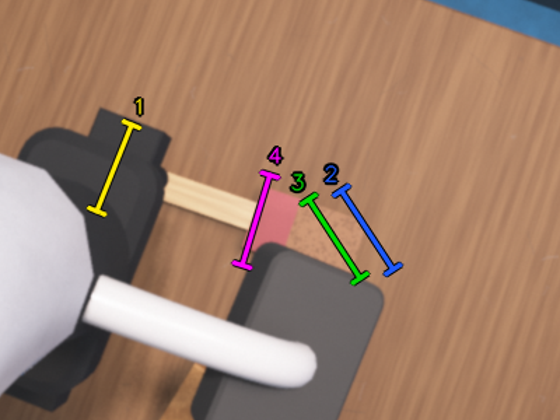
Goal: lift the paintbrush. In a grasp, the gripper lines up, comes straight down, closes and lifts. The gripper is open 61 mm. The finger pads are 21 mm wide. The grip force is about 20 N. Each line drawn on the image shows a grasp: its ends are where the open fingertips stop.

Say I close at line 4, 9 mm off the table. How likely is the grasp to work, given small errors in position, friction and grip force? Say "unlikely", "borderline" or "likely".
likely
